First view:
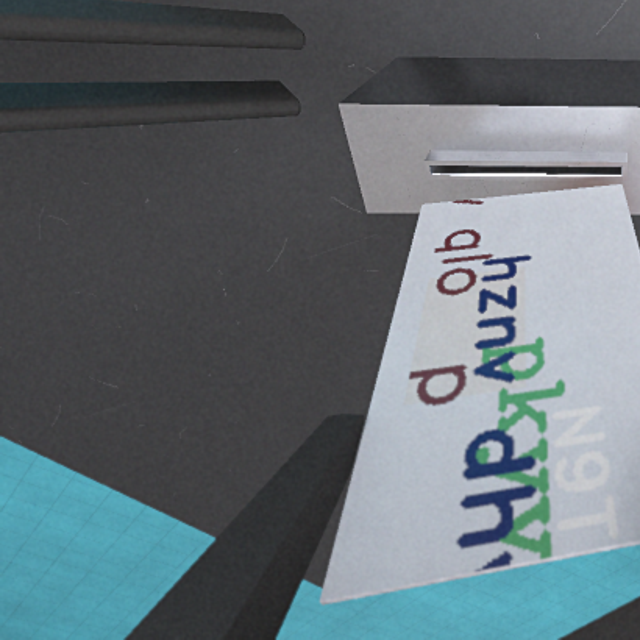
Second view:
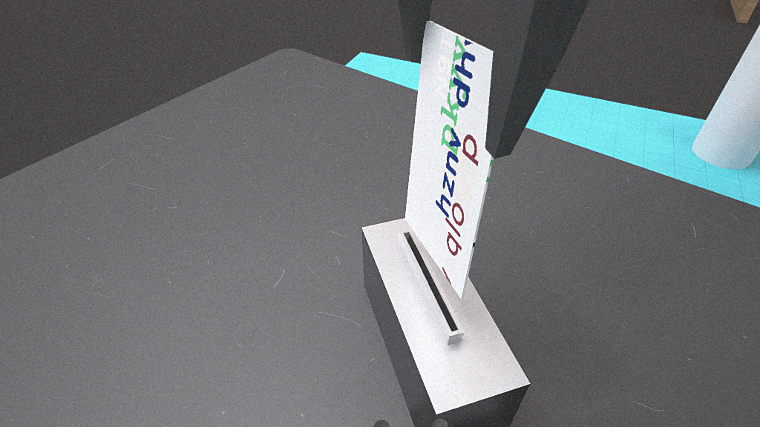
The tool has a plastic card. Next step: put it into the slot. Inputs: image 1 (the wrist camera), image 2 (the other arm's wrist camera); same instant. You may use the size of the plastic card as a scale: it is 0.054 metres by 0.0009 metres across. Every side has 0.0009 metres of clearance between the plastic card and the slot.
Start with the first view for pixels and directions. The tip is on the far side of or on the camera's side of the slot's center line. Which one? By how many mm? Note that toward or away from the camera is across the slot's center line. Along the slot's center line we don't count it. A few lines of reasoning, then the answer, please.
The first view: tip at [524, 194], slot at [526, 170]
The second view: tip at [430, 254], slot at [428, 276]
Let g be the gap along the axis, d the offset away from the first view's camera, and s the offset to the right in the first view
s ≈ 1.3 mm
In the first view it looks 6.5 mm out along the axis: 0.5 g + 0.87 d - 0.01 s = 6.5
In the second view it looks 0.0 mm across the axis (right is positive): 0.99 d - 0.16 s = 0.0
Solving: g = 12.7 mm, d = 0.2 mm
So: Far side, 0.2 mm
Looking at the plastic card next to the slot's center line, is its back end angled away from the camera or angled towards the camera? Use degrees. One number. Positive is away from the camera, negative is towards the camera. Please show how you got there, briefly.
If it were straight, the plastic card would be seen about 33° from end-on
It's seen about 37° from end-on
Its back end leans 37 - 33 = 4° away from the camera, so its tip points towards the camera
So: 4
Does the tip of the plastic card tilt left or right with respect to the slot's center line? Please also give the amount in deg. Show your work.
Tip at [524, 194]
50 mm back along its center line: [525, 348]
If it were straight, that would be at [485, 332]
The difference has a component of 42.6 px right
At about 5.24 px/mm, that's 42.6 / 5.24 = 8.1 mm
Its back end leans asin(8.1 / 50) = 9° that way, so its tip points left
So: Left, 9°
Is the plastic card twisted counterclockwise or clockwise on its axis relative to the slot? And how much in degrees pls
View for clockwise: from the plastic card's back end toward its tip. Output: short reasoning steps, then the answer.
Across its tip, its midline runs from [428, 204] to [617, 185]
Matched to the slot, that would run from [427, 201] to [617, 188]
So it's rolled about 2° counterclockwise
So: Counterclockwise, 2°
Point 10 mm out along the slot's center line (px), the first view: [521, 188]
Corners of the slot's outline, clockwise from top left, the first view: [430, 166], [621, 167], [621, 175], [432, 174]
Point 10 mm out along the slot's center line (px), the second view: [430, 260]
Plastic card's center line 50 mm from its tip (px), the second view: [447, 144]
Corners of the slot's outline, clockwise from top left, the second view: [403, 232], [409, 231], [458, 329], [451, 331]
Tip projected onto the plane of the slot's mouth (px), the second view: [428, 273]
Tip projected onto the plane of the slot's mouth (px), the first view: [530, 172]
